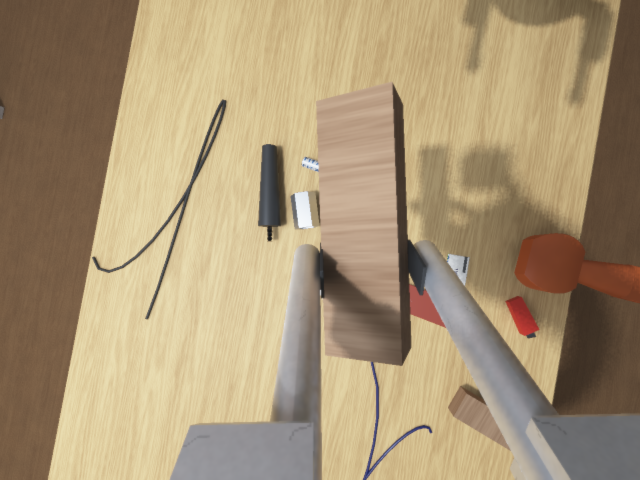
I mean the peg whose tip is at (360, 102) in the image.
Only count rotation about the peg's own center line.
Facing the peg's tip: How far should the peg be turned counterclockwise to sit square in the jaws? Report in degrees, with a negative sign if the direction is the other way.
25
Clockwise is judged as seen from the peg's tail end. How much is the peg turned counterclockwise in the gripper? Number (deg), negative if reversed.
25
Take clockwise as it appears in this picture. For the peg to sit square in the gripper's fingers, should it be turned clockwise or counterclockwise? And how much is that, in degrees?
clockwise, 25°
